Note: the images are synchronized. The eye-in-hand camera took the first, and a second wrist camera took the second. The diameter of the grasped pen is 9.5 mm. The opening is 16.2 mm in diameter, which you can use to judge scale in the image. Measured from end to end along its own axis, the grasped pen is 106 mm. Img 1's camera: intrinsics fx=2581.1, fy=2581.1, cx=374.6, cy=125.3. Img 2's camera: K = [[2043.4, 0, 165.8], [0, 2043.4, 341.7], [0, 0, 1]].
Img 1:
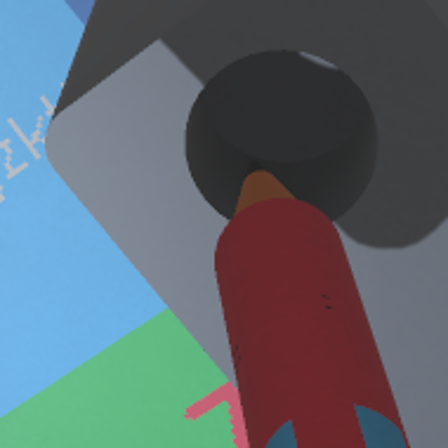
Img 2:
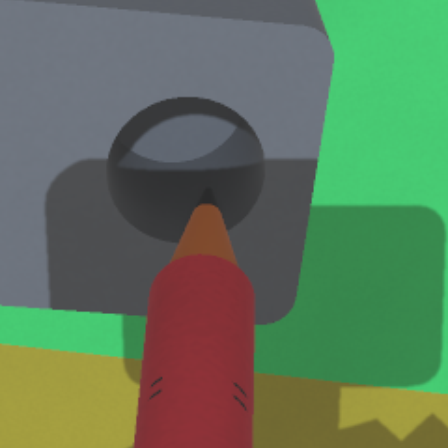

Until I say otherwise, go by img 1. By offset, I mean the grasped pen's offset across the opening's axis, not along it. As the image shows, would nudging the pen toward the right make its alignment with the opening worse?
No

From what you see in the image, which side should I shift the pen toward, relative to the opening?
The right

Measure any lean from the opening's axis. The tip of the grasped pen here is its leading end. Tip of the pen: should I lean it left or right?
Right.
